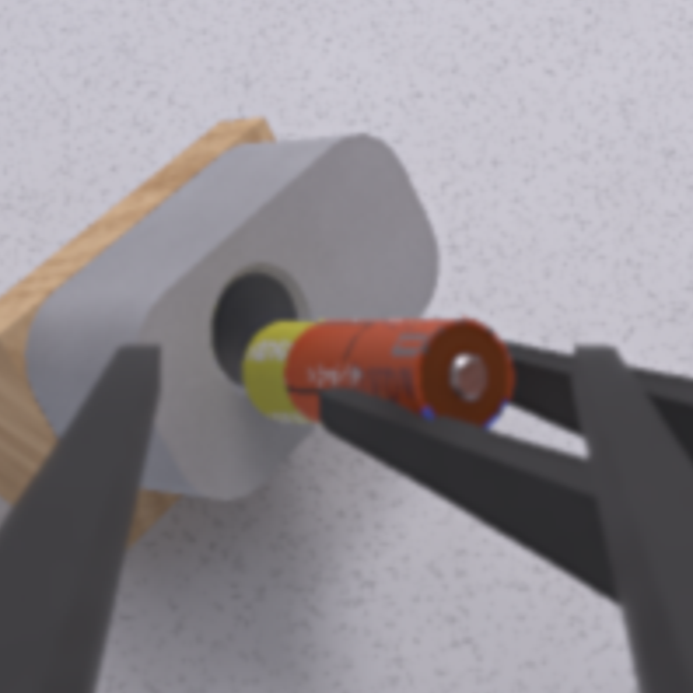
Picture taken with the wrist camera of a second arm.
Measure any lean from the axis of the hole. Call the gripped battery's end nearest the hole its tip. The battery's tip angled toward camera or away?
away
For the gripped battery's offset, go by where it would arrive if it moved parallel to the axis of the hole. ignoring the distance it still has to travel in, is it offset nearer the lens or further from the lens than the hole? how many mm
further from the lens, 2.4 mm
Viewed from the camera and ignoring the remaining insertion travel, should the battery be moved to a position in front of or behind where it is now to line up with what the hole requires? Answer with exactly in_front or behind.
in_front
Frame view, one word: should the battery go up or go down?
up
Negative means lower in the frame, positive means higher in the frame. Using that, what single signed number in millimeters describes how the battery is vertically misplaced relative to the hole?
-5.7 mm
